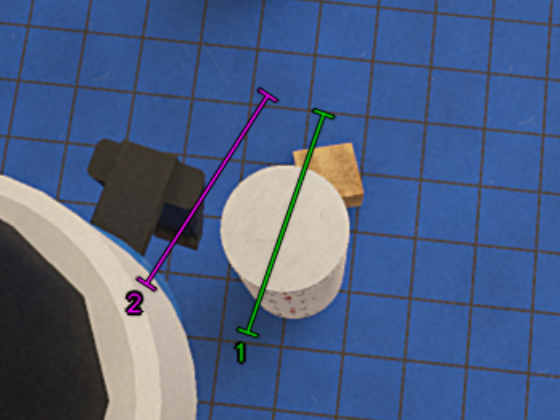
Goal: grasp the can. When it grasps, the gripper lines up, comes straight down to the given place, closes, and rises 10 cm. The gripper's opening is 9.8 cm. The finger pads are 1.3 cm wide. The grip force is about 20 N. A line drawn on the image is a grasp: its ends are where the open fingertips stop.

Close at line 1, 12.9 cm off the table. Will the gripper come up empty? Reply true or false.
false
